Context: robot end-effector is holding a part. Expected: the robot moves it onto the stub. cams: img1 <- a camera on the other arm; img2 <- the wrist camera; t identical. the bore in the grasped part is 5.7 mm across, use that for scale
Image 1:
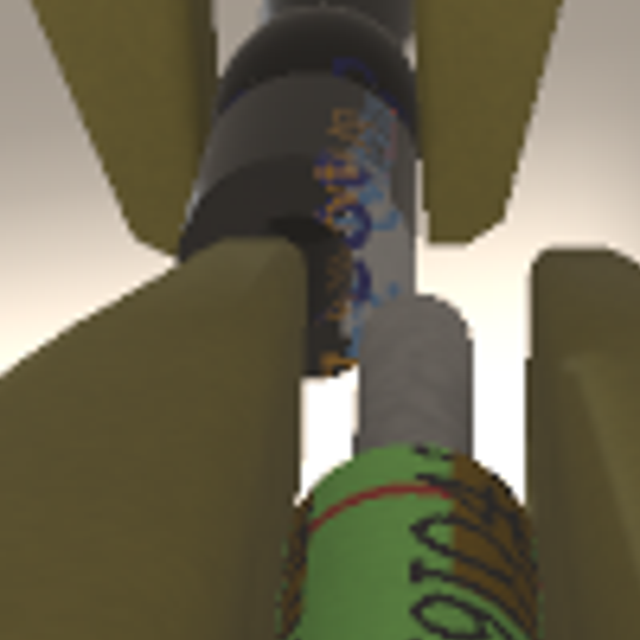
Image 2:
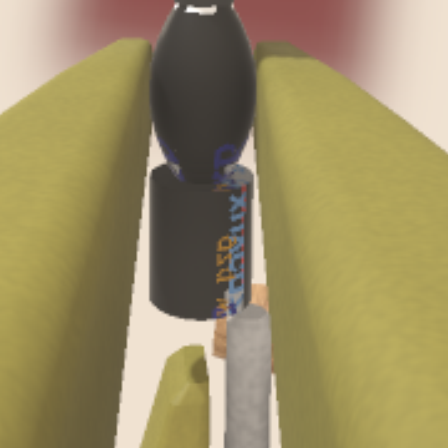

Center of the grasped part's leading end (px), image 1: (295, 271)
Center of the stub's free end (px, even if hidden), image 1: (416, 337)
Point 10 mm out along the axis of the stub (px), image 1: (418, 252)
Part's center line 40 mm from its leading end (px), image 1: (331, 46)
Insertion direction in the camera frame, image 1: [0.00, 0.27, -0.96]
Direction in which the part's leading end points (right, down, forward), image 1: [0.00, 0.21, -0.98]
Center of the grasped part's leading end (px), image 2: (200, 298)
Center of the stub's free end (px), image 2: (249, 311)
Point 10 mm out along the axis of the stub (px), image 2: (251, 228)
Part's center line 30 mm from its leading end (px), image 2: (203, 34)
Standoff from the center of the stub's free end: 2.8 mm
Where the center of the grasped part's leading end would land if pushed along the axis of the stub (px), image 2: (199, 321)
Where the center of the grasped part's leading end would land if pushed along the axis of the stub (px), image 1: (292, 296)
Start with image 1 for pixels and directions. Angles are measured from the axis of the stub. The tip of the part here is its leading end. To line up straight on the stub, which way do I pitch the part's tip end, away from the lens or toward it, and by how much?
Away from the lens, 3.4°
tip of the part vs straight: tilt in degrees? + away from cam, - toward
-3.4°
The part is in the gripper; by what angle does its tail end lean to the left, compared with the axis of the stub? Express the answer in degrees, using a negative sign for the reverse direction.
-0.4
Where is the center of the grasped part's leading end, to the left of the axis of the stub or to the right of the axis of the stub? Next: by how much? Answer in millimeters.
Left, 6.0 mm
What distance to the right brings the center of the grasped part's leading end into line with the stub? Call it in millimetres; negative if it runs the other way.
+6.0
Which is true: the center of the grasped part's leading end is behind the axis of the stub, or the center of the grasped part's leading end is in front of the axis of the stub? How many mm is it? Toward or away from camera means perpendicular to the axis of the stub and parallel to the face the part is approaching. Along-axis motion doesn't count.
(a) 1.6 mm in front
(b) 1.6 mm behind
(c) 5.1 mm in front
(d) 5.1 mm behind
a
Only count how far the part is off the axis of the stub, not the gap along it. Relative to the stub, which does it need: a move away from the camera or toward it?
away
